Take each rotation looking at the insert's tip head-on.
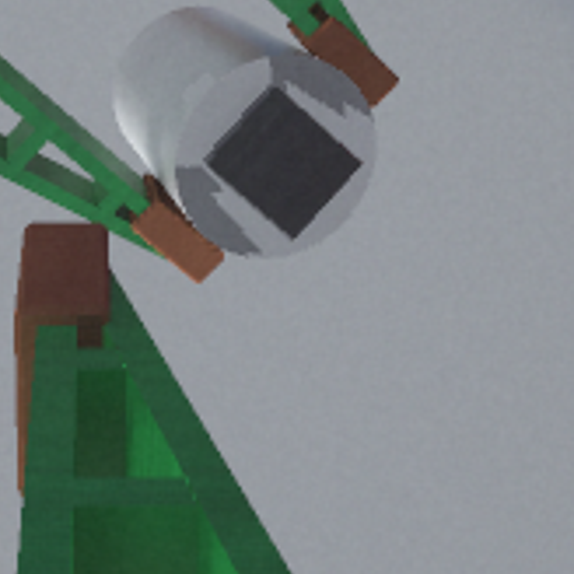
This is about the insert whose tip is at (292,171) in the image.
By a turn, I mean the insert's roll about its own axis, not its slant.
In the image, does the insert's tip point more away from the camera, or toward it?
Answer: toward
